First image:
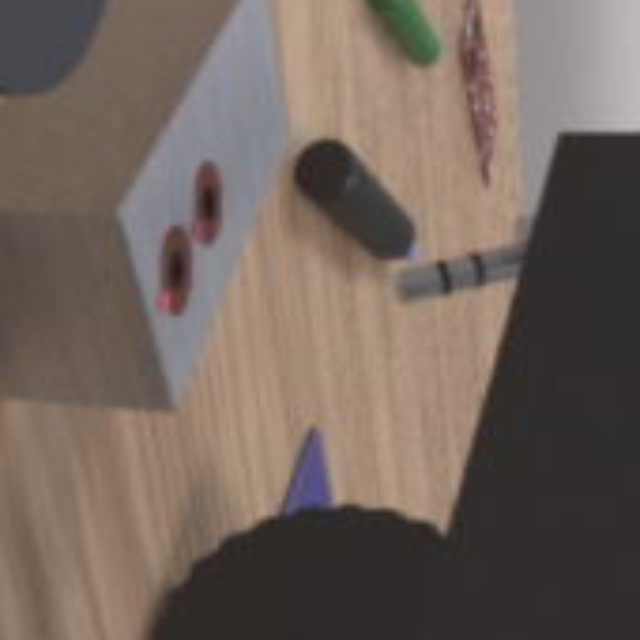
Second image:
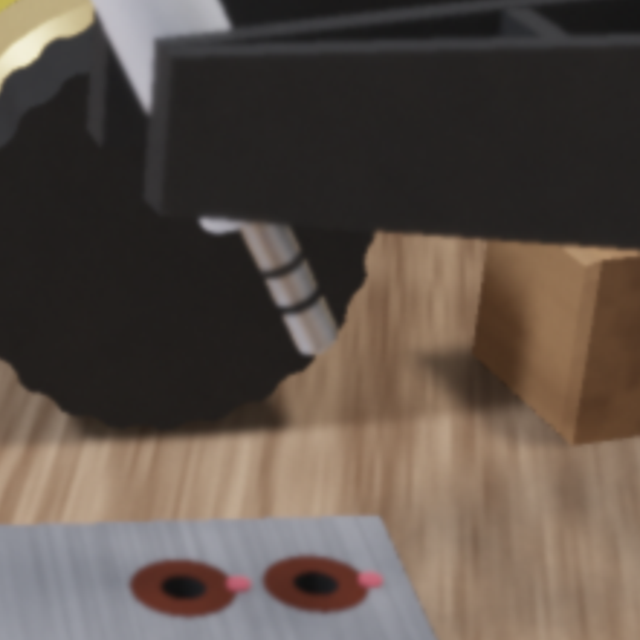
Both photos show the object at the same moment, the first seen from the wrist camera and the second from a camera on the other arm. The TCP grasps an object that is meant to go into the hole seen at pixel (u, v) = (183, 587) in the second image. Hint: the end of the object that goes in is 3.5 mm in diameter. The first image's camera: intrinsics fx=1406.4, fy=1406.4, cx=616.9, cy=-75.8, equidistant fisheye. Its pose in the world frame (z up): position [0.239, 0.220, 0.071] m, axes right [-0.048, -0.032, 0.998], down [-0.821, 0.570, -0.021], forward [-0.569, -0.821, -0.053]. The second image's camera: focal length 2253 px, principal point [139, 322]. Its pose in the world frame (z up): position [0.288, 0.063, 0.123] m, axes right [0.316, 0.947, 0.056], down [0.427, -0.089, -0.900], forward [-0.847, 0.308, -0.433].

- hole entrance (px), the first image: [208, 203]
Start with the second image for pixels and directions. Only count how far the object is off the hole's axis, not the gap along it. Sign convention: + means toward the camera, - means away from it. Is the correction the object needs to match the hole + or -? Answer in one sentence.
The correction is +.
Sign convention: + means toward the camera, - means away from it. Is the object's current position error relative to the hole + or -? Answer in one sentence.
The error is -.
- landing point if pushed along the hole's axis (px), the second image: [298, 570]
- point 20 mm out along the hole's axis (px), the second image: [199, 377]
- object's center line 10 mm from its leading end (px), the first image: [492, 266]
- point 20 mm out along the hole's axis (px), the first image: [394, 207]
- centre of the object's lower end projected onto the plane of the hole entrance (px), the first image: [183, 281]
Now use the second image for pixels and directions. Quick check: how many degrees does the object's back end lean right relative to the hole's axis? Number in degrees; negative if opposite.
-28
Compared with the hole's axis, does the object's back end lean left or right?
left
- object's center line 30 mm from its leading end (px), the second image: [167, 26]
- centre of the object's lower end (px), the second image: [321, 345]
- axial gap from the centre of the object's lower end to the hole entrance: 22 mm
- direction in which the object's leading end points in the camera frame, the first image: [-0.90, 0.14, -0.41]
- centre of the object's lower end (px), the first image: [395, 288]
